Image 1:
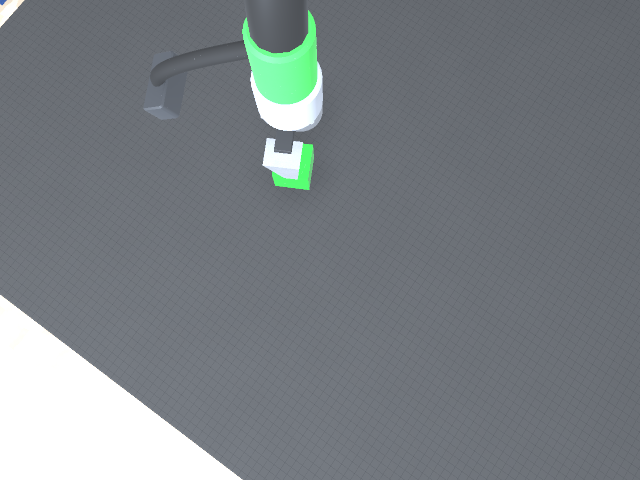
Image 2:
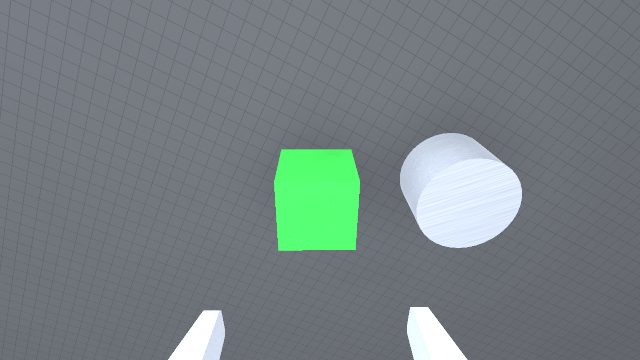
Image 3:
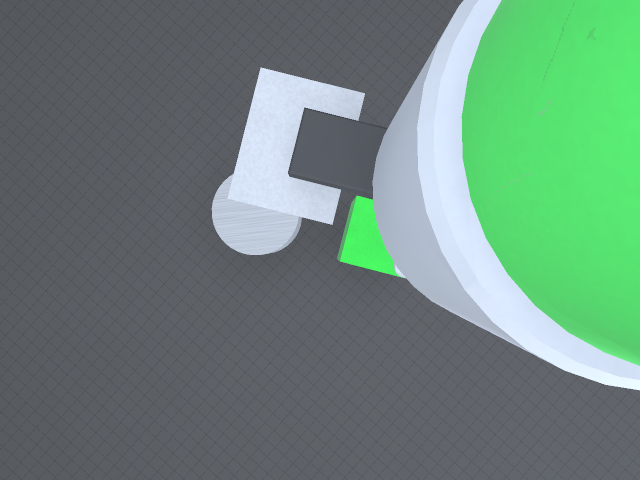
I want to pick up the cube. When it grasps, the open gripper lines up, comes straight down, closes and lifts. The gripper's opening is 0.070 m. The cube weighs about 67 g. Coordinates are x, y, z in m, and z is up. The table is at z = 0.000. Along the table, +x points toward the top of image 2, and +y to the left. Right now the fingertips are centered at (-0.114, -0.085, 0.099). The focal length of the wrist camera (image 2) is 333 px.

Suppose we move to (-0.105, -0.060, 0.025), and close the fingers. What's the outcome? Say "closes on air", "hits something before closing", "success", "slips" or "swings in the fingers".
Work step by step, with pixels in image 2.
Open fingertips: (206, 200) and (331, 198)
Their height above the table: 0.025 m
Way in: a finger hits the cube at (333, 206).
Answer: hits something before closing
